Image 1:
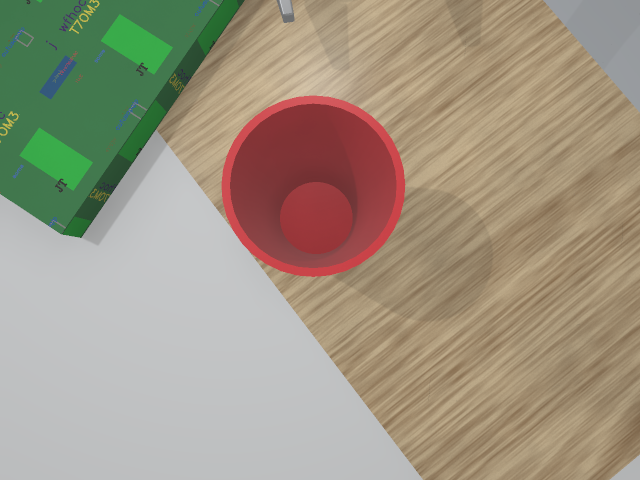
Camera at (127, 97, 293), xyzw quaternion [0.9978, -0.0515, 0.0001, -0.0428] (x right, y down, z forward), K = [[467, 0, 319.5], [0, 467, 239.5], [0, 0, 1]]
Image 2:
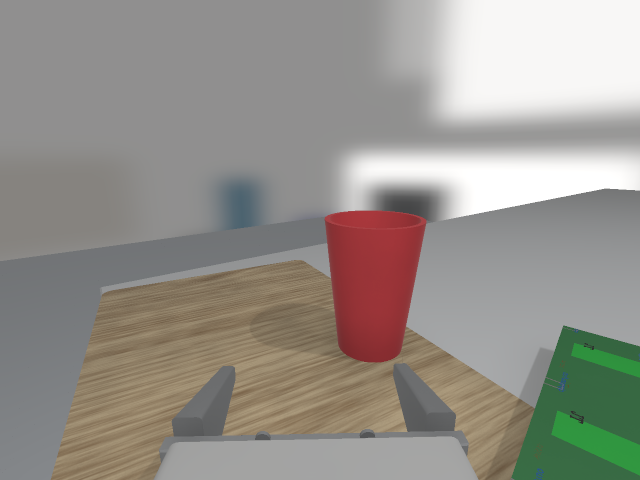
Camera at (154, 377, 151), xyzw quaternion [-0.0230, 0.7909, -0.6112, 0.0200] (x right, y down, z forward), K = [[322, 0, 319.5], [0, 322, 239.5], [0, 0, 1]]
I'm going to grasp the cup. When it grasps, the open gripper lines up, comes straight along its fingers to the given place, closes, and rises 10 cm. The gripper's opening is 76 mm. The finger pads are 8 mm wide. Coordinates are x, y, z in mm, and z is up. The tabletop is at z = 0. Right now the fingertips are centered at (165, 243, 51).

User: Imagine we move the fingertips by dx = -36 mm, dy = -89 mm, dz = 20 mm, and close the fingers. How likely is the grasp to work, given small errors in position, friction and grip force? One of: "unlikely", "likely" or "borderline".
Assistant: borderline
